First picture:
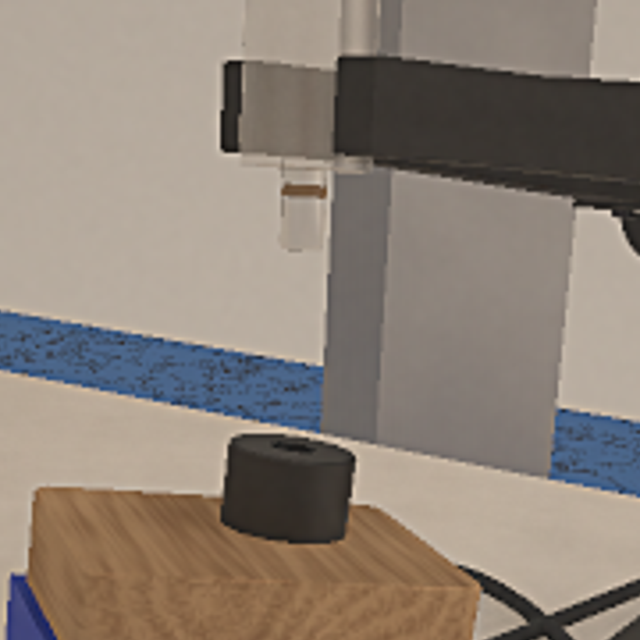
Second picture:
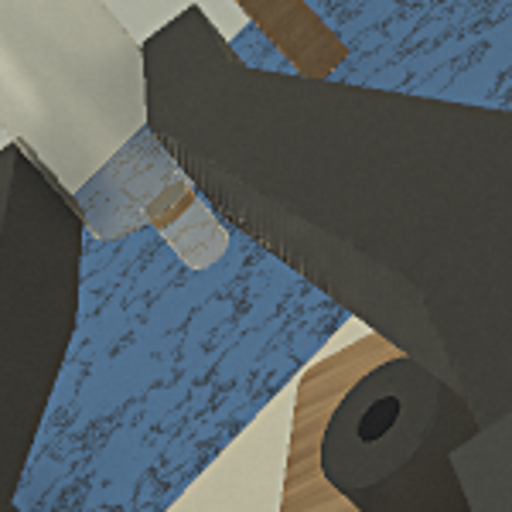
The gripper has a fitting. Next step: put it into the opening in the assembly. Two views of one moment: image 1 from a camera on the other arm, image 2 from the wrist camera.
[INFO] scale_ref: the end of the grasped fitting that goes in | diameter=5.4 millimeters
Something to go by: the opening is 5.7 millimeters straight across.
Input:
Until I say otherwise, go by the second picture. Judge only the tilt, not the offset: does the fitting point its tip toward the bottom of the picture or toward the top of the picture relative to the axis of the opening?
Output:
down
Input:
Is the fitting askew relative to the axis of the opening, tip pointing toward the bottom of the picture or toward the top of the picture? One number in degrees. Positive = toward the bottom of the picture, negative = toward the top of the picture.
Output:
+6
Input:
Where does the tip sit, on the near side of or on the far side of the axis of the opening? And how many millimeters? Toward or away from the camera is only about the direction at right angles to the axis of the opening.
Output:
3.2 mm to the far side
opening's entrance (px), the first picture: [293, 447]
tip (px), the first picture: [301, 250]
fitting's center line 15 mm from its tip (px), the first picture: [307, 121]
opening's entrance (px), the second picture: [378, 417]
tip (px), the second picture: [211, 253]
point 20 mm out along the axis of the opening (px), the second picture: [249, 294]
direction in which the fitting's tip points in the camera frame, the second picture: [0.62, 0.76, 0.17]
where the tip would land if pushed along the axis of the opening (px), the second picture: [368, 404]
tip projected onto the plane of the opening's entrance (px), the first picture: [276, 448]
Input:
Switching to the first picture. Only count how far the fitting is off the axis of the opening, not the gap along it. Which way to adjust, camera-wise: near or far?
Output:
Far.
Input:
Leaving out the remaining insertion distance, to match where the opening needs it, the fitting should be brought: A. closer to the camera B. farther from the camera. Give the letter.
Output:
B
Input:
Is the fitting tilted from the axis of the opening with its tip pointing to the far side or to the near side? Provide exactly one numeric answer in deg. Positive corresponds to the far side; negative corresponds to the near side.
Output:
-3
